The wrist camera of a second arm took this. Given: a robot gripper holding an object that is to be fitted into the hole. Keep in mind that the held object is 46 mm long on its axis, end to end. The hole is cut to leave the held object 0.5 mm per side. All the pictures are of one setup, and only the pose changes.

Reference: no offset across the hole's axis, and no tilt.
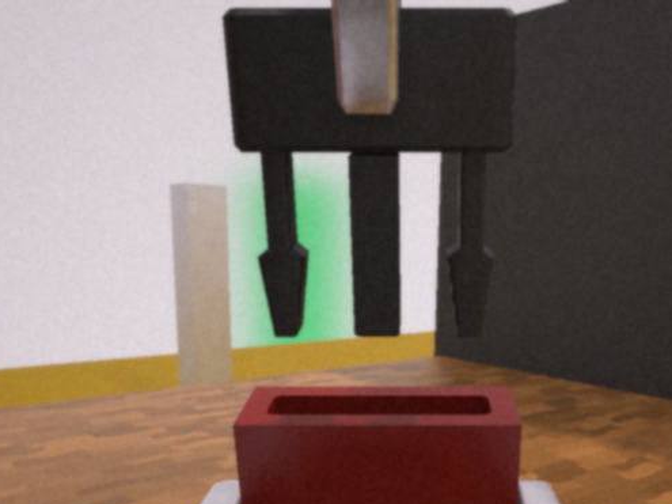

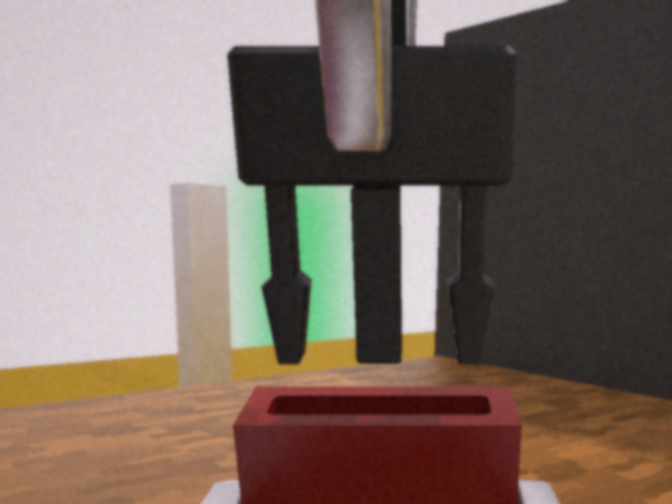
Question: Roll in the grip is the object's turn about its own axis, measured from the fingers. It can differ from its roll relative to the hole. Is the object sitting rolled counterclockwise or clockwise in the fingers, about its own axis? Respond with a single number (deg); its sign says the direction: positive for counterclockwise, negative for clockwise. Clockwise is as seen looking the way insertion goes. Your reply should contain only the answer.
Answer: 8.2
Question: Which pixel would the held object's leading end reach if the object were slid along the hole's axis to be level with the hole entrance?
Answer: (381, 404)

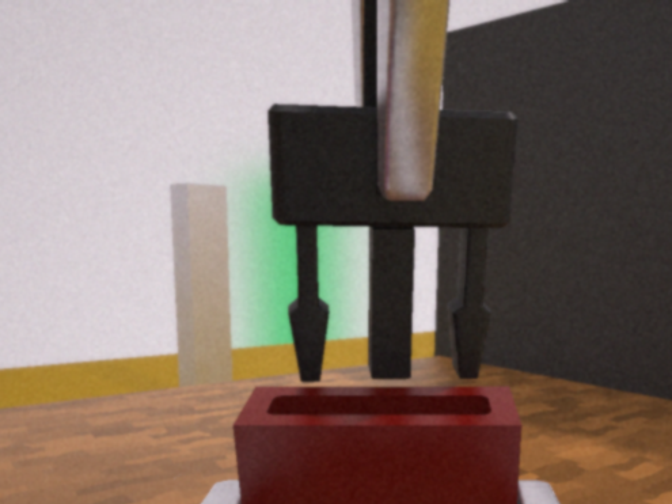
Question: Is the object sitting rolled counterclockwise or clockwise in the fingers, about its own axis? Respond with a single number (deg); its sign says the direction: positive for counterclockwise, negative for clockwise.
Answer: -5.8
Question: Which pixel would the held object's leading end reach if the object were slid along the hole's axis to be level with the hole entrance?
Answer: (388, 376)

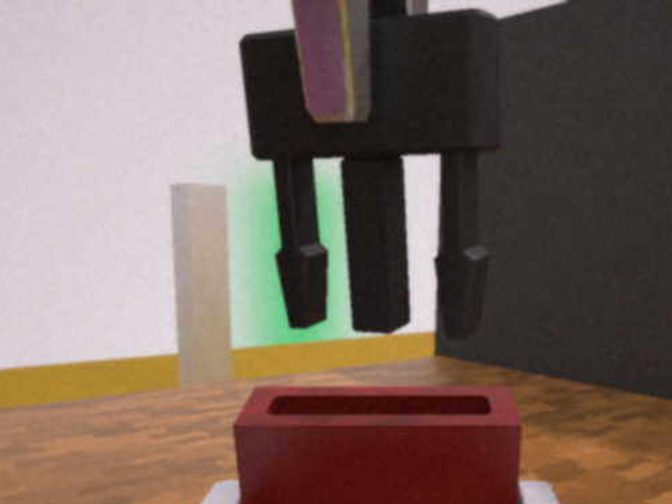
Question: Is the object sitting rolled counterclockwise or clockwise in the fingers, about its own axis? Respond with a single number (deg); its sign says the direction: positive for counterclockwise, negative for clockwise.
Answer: 0.0
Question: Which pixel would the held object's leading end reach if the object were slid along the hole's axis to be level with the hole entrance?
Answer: (383, 394)

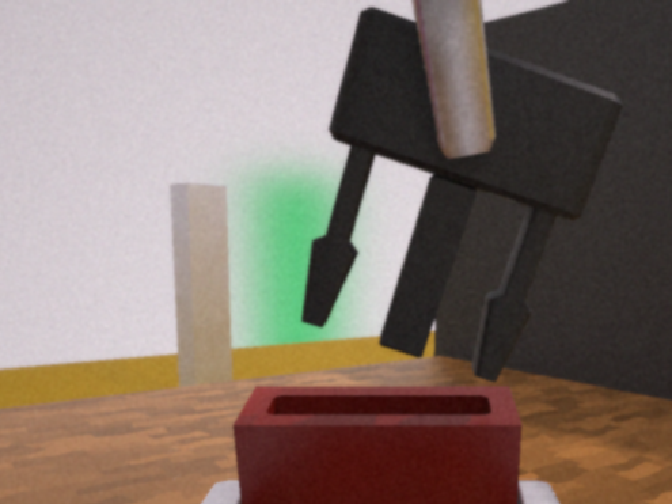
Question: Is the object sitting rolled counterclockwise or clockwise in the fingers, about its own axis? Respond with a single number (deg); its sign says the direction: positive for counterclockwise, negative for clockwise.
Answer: -2.2
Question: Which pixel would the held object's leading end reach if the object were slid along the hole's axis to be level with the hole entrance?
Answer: (400, 404)

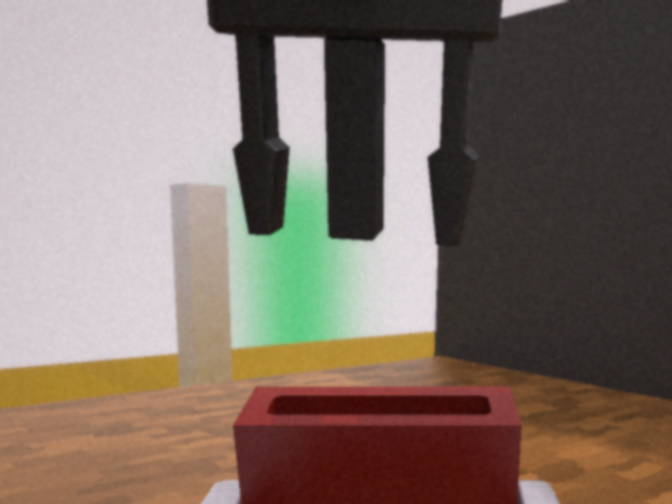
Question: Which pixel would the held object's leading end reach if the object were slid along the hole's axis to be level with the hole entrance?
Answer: (362, 403)

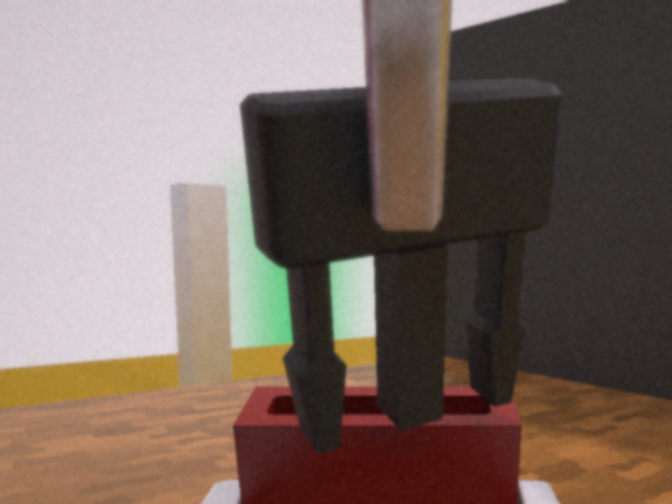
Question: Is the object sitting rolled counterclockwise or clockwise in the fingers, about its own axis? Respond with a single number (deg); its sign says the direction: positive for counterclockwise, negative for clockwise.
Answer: 27.3
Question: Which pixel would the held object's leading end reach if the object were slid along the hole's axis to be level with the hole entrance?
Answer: (409, 433)

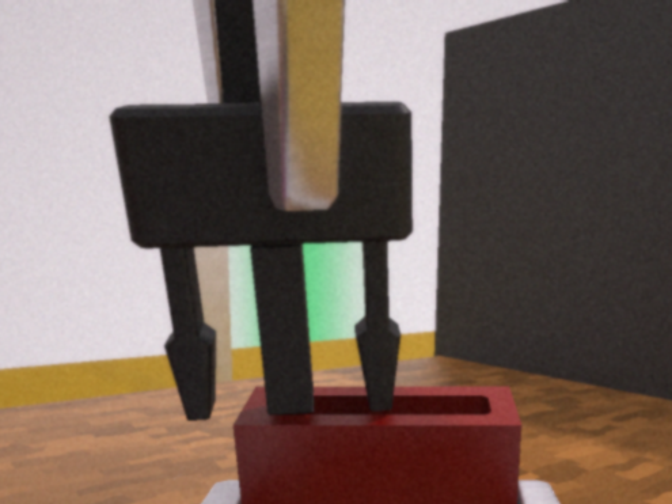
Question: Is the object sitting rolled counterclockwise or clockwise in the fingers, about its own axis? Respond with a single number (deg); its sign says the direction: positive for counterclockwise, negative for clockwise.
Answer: -24.0
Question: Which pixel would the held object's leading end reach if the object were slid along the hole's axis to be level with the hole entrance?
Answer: (292, 411)
